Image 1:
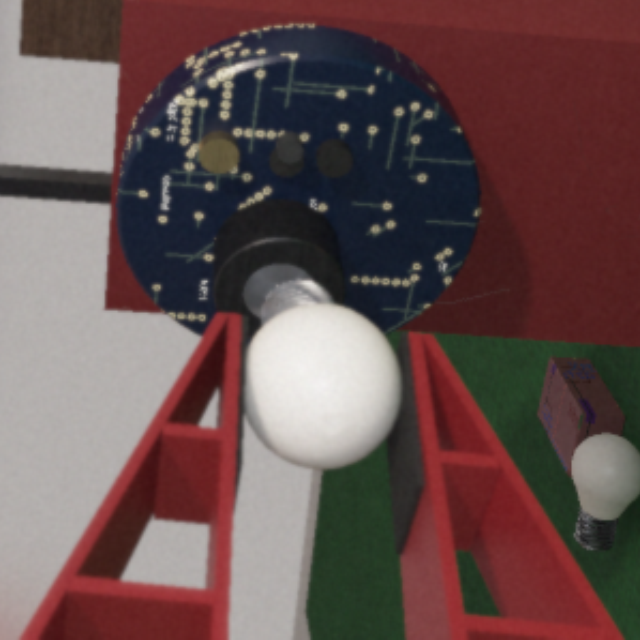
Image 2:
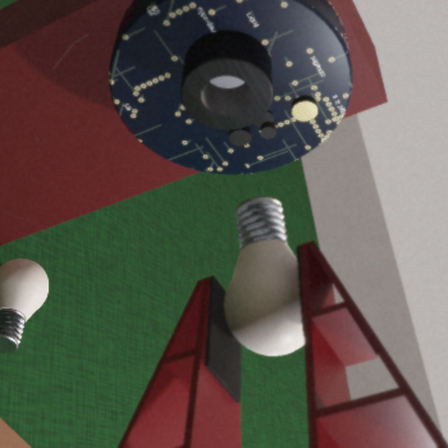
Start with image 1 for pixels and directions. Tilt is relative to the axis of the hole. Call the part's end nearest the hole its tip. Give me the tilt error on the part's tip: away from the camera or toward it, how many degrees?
Away from the camera, 16°

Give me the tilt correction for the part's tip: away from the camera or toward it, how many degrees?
Toward the camera, 16°

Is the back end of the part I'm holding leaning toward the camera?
Yes.

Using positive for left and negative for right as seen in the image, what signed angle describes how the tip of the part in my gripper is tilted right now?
4°

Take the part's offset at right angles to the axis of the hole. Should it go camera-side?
No.

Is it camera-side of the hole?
Yes.

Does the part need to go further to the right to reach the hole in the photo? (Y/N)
N

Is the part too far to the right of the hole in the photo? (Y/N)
Y

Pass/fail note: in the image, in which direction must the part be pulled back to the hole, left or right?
Left
